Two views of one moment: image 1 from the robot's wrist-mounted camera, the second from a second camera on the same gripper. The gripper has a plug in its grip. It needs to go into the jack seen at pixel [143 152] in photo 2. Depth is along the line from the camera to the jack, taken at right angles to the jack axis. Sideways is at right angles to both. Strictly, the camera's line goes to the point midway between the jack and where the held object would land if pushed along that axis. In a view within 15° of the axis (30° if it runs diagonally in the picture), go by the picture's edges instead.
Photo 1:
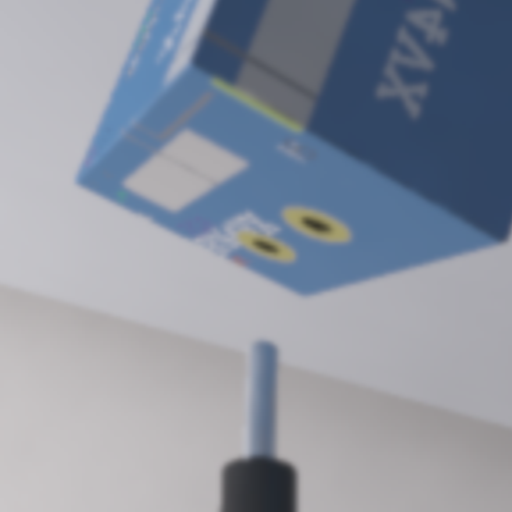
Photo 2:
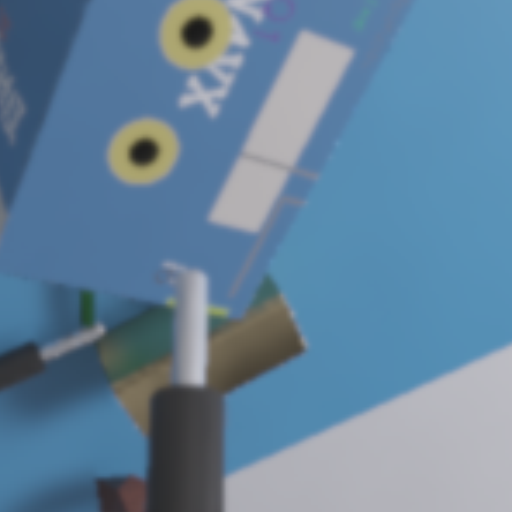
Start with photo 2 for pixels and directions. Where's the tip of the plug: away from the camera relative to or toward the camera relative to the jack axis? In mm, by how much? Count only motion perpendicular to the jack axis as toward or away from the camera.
away, 6.7 mm
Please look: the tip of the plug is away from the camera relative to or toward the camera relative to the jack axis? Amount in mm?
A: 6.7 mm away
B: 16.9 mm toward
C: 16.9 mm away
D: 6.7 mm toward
A
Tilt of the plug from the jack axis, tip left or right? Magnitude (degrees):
right, 24.5°
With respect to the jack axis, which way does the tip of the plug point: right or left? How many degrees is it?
right, 24.5°
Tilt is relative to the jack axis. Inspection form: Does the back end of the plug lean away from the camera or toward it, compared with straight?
The back end leans 12.0° away from the camera.
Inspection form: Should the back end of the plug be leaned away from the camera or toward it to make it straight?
The back end should be leaned 12.0° toward the camera.
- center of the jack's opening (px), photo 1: (316, 225)
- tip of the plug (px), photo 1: (263, 345)
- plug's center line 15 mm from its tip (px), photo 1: (260, 450)
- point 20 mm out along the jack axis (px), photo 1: (267, 357)
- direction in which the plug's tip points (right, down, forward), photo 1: [0.01, -0.86, 0.50]
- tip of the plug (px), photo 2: (190, 275)
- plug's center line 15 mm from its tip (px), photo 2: (188, 378)
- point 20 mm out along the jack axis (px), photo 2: (187, 228)
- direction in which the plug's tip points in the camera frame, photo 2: [0.01, -0.86, 0.50]
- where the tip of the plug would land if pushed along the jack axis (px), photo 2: (148, 196)
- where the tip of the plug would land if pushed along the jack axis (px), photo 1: (315, 204)
